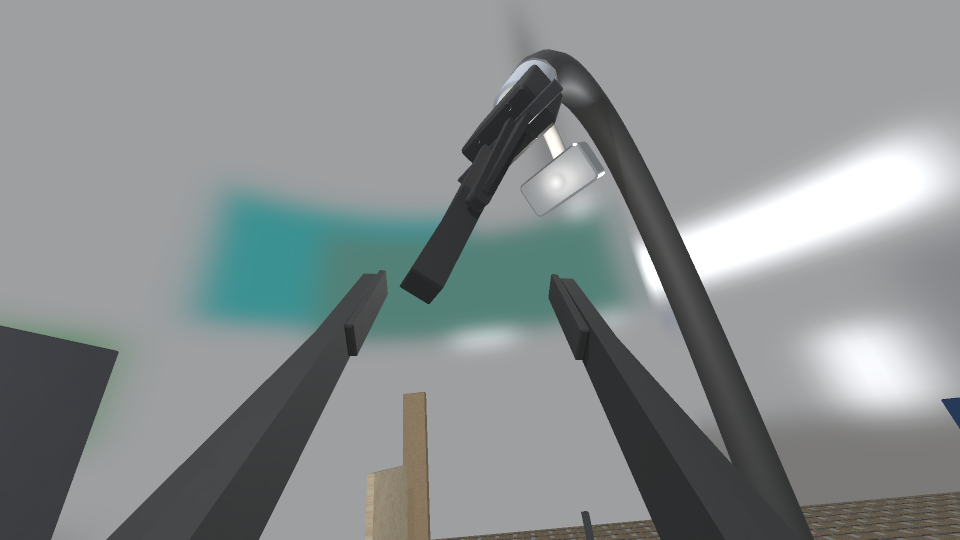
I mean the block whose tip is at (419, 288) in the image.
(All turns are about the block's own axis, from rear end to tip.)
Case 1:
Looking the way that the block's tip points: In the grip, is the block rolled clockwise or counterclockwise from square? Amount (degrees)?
Clockwise, 10°
